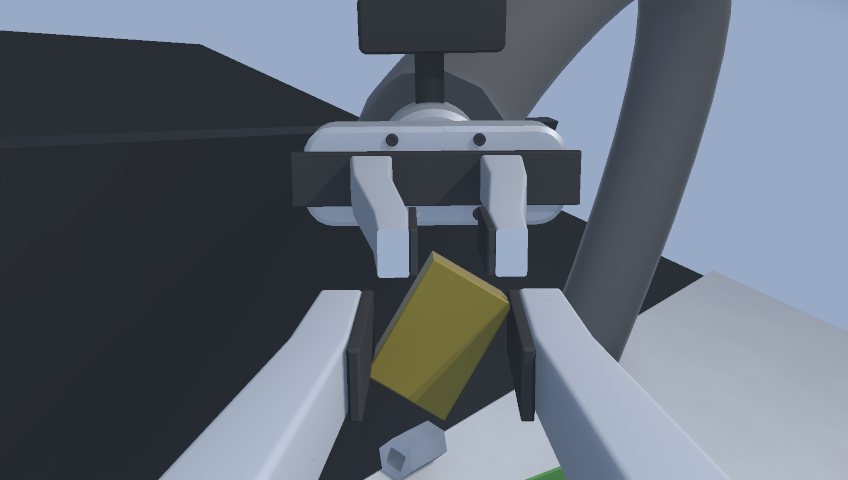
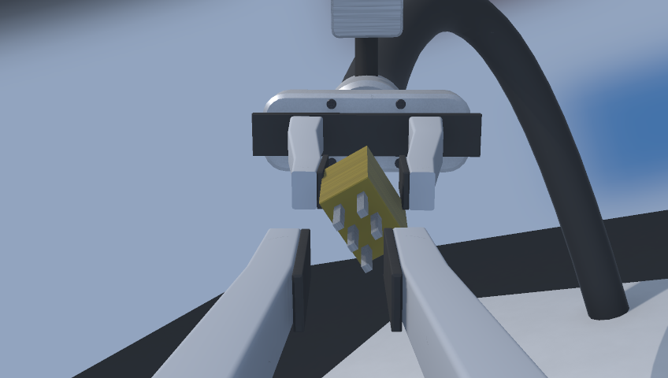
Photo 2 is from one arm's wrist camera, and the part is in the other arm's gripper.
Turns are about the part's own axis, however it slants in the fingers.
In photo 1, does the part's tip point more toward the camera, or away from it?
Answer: away
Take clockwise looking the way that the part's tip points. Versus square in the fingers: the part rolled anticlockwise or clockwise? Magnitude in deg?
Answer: 31 degrees clockwise
